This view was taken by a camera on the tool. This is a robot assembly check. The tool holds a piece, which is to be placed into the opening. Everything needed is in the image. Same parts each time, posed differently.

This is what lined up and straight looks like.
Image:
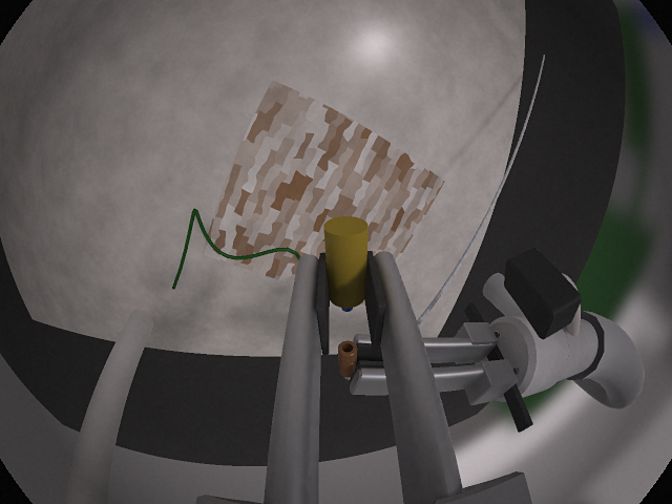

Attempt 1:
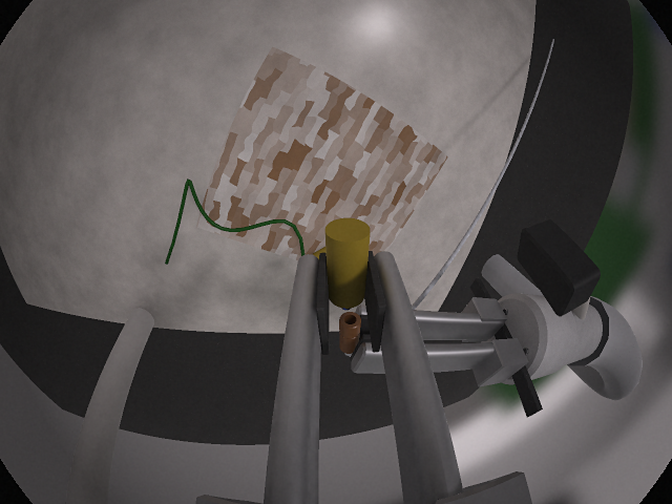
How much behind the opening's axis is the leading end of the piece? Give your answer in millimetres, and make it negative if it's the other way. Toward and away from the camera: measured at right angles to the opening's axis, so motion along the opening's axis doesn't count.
+0.6
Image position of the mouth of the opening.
(350, 319)
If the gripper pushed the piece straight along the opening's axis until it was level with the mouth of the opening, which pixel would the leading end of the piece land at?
(346, 318)
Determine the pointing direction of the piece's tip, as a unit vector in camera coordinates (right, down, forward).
[0.02, 0.80, 0.61]
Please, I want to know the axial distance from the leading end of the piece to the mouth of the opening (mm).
8.7 mm

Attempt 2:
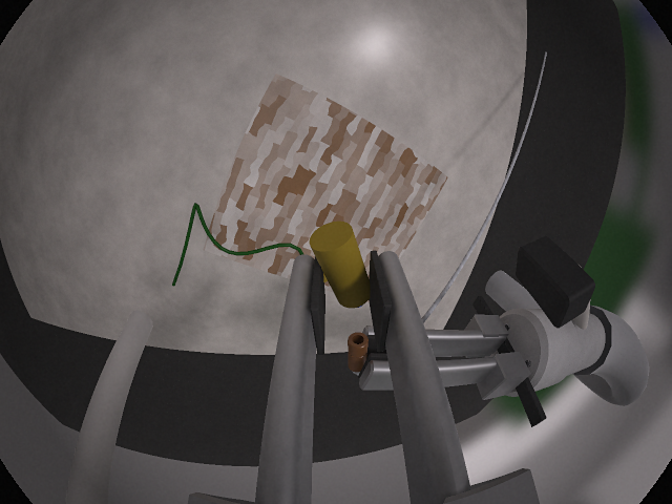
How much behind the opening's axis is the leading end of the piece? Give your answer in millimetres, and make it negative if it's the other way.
+3.7
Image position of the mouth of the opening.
(358, 339)
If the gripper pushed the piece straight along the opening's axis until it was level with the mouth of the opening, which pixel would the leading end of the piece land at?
(357, 333)
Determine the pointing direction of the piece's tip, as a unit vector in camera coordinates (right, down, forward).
[0.30, 0.71, 0.64]
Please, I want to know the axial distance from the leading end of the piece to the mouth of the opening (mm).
21.1 mm

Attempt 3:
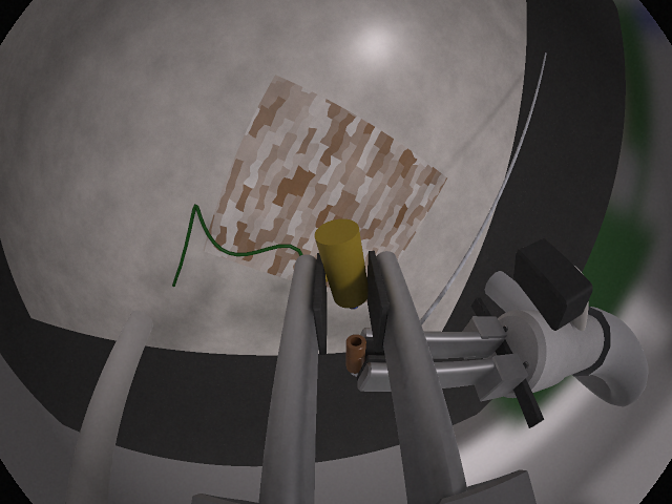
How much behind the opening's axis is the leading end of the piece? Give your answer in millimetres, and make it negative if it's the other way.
+2.7
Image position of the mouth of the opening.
(356, 341)
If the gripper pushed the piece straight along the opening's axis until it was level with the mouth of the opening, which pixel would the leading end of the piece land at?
(353, 337)
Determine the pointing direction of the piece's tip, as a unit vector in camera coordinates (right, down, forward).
[0.19, 0.77, 0.61]
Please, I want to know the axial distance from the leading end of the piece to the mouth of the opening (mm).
22.5 mm

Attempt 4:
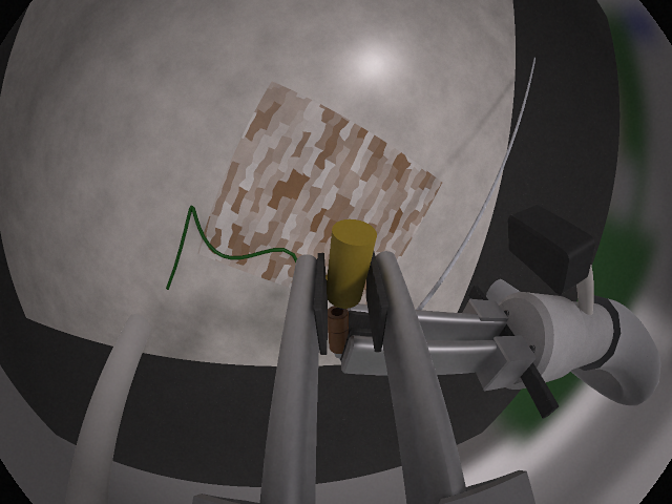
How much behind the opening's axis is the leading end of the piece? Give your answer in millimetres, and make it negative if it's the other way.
+0.1
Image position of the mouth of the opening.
(337, 311)
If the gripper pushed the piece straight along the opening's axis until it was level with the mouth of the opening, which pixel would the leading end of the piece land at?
(341, 311)
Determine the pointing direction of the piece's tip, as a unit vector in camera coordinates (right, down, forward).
[-0.09, 0.77, 0.64]
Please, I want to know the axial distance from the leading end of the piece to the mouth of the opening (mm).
3.6 mm

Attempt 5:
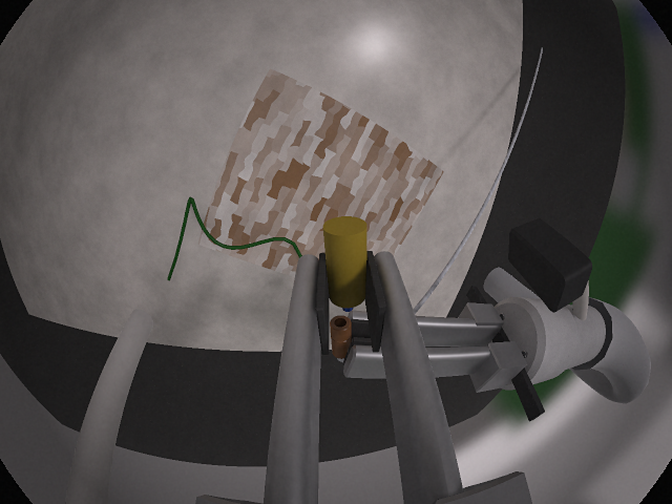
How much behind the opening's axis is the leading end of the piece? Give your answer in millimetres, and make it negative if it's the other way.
-1.8
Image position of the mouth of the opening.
(340, 322)
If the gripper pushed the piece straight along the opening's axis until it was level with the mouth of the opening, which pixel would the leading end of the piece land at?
(347, 325)
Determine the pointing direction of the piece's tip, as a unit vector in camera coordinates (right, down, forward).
[0.05, 0.85, 0.53]
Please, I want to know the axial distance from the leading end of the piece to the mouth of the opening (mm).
11.3 mm

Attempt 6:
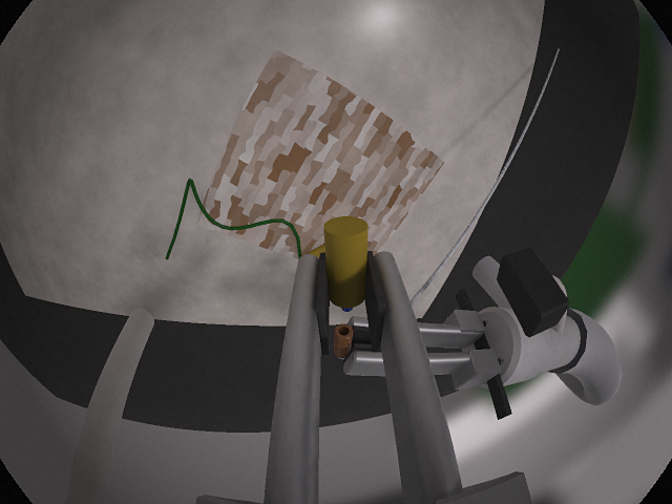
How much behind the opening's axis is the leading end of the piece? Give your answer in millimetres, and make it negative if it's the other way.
-6.0
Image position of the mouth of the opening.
(343, 330)
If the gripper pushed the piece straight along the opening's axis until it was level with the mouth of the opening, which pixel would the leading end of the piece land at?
(344, 340)
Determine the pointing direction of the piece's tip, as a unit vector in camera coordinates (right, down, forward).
[0.04, 0.85, 0.53]
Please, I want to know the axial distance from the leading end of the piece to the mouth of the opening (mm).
28.3 mm
